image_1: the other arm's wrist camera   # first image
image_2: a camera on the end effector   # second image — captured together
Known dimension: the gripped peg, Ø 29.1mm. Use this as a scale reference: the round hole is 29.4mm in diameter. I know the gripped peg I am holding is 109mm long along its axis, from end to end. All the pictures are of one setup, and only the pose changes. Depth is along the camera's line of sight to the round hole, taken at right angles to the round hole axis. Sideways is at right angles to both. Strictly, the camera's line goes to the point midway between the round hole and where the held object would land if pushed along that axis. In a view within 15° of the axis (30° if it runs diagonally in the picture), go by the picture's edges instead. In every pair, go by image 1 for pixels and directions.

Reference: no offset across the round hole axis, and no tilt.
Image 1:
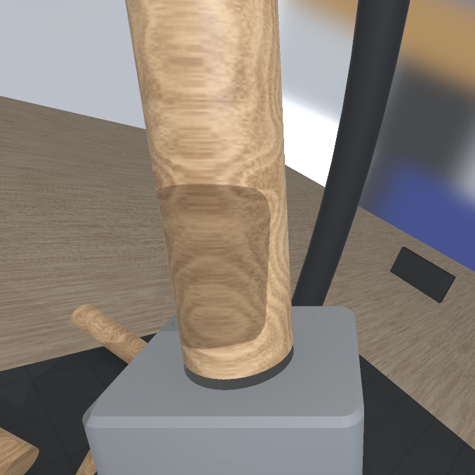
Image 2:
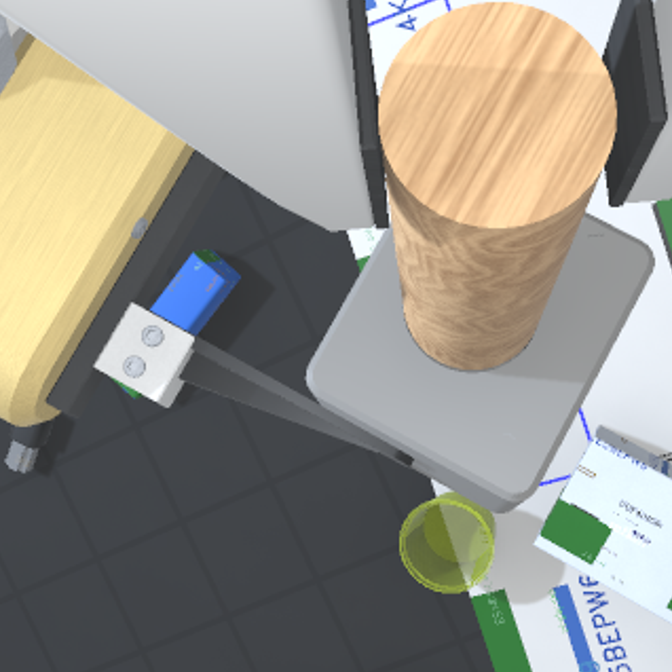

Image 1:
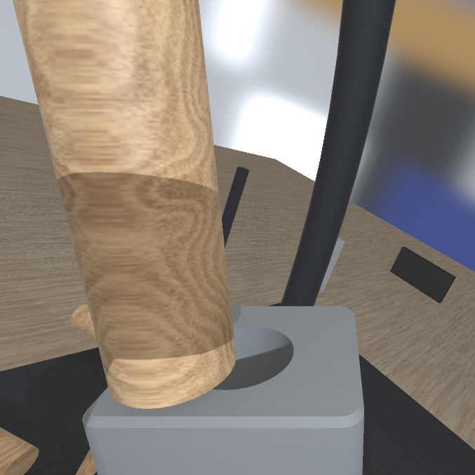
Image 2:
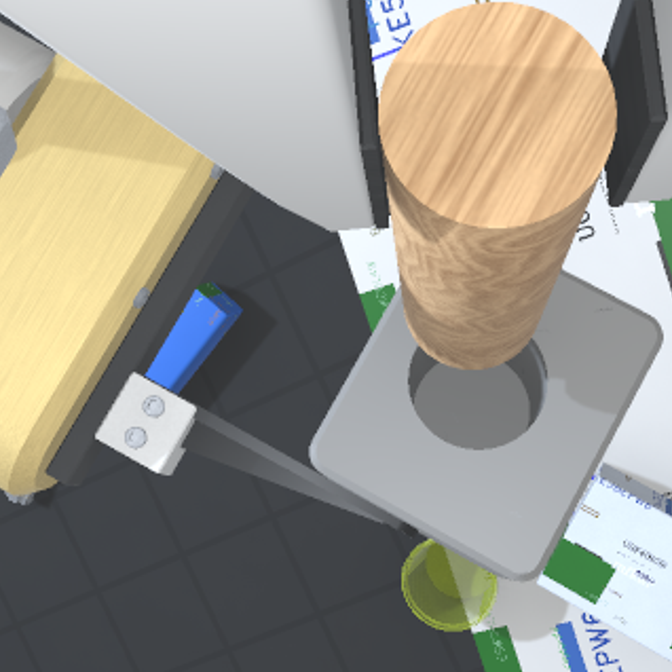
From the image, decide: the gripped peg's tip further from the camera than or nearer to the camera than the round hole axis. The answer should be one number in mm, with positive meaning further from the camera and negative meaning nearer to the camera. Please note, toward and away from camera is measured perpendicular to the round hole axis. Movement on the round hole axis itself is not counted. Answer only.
-2.8

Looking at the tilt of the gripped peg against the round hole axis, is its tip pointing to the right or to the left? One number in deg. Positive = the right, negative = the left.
0
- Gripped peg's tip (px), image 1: (176, 366)
